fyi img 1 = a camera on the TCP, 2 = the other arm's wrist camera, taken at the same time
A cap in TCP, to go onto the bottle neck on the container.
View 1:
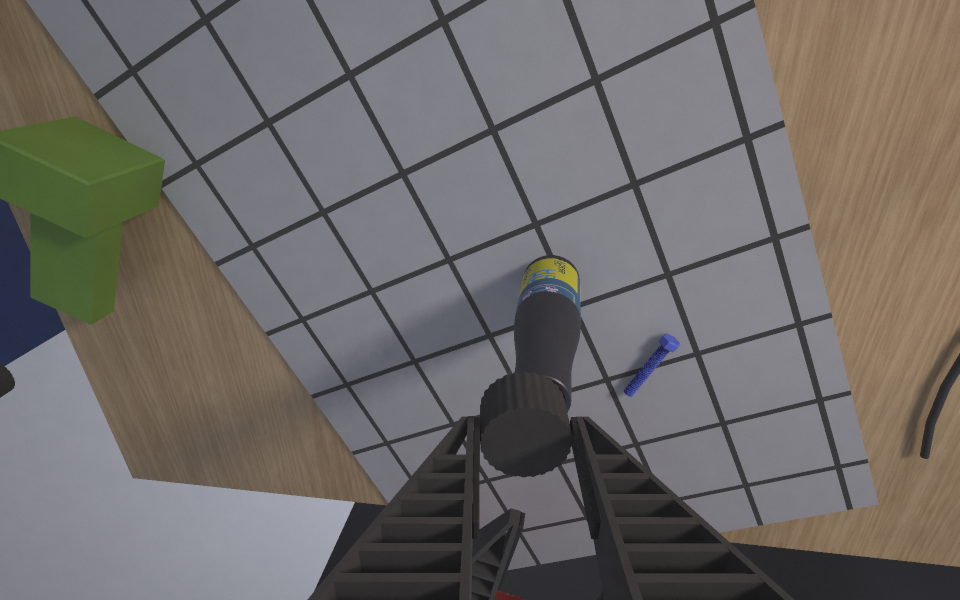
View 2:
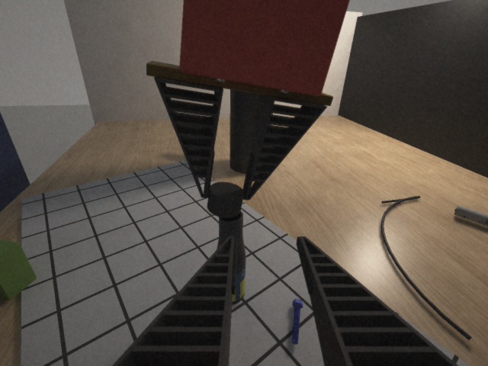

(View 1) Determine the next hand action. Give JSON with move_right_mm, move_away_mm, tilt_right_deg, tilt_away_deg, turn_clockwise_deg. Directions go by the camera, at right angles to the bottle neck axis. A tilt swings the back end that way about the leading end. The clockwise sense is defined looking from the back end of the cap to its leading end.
{"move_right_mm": 5.1, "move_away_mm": 1.2, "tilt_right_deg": -9, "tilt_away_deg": 0, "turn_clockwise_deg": 0}
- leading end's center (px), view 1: (522, 406)
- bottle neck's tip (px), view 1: (540, 400)
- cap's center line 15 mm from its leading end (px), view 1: (526, 442)
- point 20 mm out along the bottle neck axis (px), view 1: (536, 447)
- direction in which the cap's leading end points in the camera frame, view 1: [0.00, -0.47, 0.88]
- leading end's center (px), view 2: (223, 208)
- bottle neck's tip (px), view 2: (231, 214)
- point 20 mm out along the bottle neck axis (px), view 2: (231, 191)
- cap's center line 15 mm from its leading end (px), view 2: (226, 190)
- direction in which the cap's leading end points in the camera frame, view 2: [-0.18, 0.88, 0.43]
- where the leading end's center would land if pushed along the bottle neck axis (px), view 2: (224, 214)
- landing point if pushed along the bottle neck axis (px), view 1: (523, 395)

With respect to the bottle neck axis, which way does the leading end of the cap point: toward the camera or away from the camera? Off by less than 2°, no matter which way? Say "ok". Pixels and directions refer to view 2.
ok

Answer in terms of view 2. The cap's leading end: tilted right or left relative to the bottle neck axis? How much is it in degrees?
left, 9°
